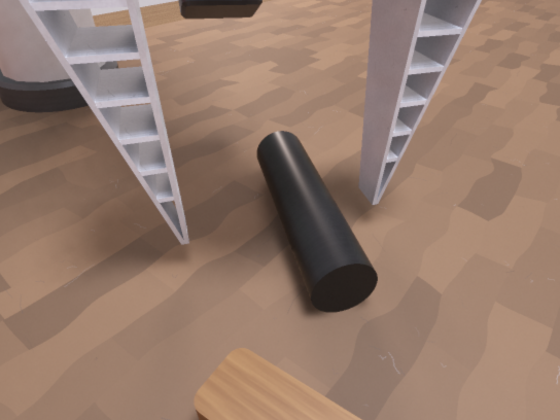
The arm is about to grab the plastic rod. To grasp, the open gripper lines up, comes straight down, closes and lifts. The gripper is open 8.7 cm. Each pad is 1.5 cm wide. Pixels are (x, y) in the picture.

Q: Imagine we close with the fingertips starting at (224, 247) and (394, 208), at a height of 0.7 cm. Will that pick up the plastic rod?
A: Yes
